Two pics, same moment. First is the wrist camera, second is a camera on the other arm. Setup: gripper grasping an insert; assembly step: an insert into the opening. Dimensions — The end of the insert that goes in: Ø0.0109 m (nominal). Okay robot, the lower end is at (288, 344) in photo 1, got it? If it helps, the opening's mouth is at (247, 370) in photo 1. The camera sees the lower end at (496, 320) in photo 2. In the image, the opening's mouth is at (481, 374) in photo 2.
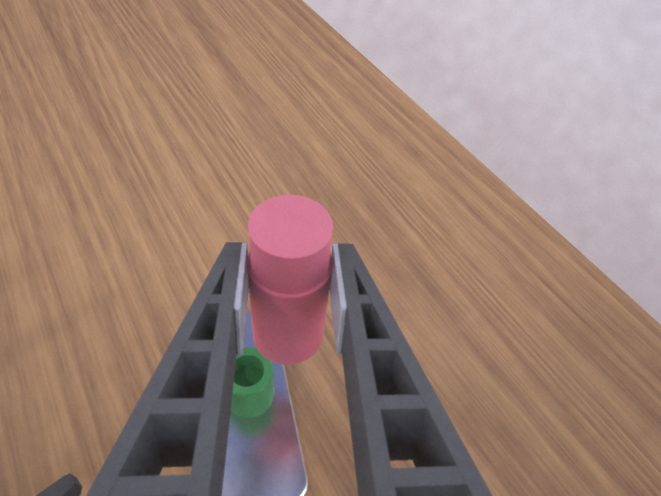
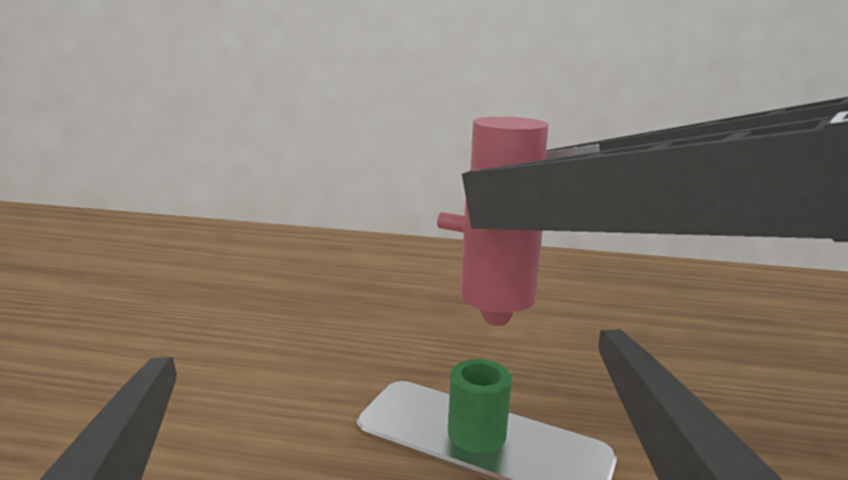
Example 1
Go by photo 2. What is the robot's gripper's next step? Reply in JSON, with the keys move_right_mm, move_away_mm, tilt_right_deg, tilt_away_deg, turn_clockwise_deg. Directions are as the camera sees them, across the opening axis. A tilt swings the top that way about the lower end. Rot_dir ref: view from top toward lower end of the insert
{"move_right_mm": -3.4, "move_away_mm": -14.9, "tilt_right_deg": 0, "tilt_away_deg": 0, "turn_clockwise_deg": 0}
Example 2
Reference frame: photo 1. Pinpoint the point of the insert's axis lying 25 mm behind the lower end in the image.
(288, 306)
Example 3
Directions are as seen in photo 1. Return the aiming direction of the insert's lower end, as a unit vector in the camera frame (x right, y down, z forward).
[-0.08, 0.63, 0.77]
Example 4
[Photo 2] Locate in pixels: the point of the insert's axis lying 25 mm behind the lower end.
(501, 248)
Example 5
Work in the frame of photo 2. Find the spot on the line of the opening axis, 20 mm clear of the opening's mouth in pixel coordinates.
(485, 316)
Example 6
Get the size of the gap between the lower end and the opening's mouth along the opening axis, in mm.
11.3
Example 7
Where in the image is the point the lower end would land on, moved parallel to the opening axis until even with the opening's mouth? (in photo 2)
(493, 350)
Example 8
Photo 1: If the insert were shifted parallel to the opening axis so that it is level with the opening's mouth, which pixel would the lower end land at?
(287, 359)
